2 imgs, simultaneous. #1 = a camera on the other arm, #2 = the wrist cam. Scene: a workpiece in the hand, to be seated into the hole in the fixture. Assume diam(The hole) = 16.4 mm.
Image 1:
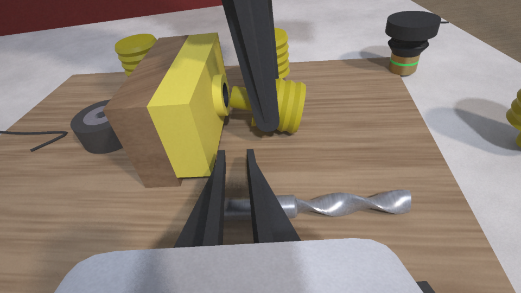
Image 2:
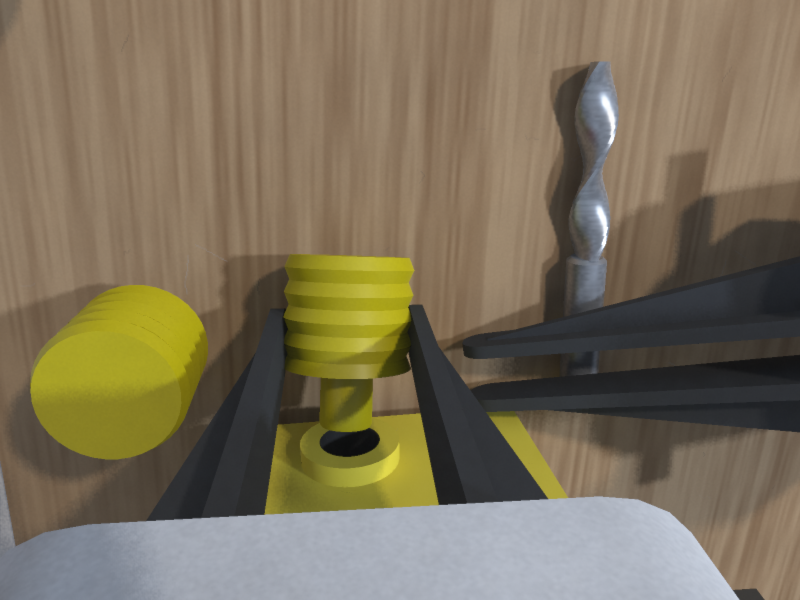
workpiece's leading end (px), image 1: (232, 96)
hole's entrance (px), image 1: (225, 95)
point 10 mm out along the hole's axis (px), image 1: (240, 94)
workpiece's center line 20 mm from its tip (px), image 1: (260, 101)
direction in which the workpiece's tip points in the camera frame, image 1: [-0.98, -0.18, 0.00]
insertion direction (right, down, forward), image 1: [-0.99, 0.05, 0.10]
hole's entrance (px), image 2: (349, 440)
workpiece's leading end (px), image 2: (345, 424)
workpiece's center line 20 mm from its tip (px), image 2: (347, 355)
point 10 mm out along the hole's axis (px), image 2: (348, 408)
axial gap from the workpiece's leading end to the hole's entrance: 4 mm
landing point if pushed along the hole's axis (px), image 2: (346, 436)
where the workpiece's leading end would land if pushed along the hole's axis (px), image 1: (226, 96)
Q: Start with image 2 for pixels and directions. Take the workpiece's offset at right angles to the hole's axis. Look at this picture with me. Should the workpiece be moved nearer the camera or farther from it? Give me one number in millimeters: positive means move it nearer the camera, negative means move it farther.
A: +2 mm
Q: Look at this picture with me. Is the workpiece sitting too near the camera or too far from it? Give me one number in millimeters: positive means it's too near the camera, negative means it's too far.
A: -2 mm
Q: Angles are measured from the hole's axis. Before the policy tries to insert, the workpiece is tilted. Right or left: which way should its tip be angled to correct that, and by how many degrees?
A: Right, 4.3 degrees
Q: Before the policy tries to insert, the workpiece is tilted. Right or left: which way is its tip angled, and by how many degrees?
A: Left, 4.3 degrees
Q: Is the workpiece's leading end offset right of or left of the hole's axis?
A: left
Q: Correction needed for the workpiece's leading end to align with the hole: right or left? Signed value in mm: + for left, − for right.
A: -1
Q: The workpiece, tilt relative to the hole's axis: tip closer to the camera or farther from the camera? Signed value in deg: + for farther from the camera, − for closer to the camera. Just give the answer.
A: -13.8
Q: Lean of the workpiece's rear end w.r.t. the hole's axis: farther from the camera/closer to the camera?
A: farther
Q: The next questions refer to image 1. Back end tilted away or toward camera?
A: away
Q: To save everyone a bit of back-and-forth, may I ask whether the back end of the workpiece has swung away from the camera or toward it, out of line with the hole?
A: Away
